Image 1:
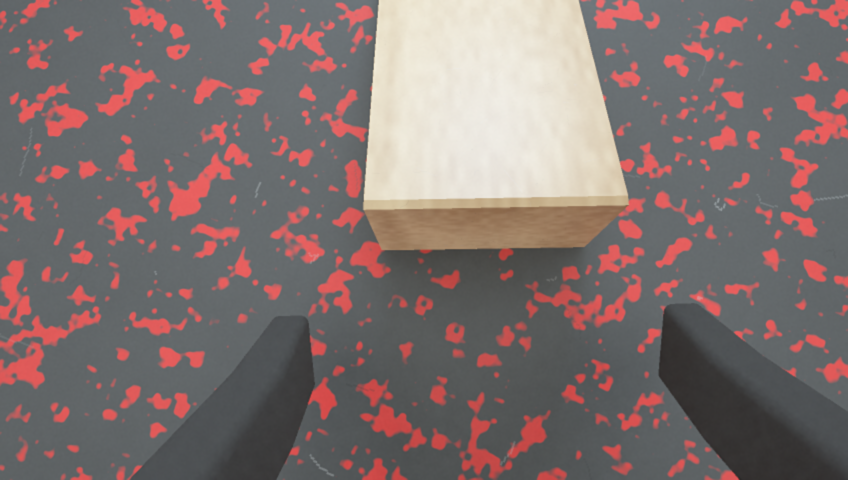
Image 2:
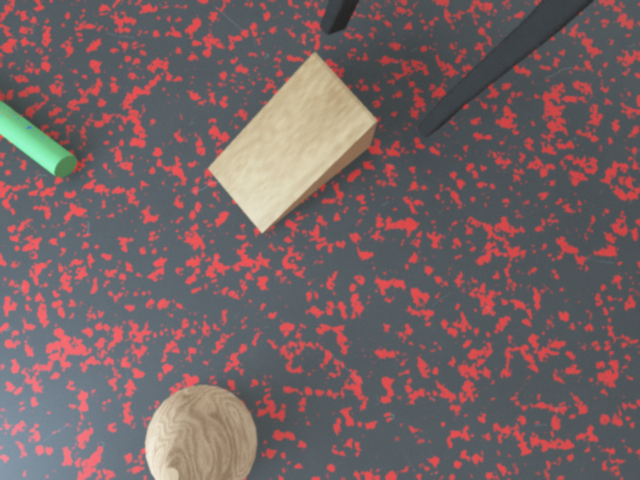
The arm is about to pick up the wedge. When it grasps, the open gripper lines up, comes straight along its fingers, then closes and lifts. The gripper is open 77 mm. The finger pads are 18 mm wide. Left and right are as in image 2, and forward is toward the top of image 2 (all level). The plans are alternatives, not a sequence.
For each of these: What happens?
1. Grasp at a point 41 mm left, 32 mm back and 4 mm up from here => It's held firmly, and lifts cleanly.
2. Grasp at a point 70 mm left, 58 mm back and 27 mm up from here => The fingers miss it, and close on air.
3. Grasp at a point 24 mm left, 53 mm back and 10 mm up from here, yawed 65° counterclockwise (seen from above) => It slips out of the fingers as they lift.
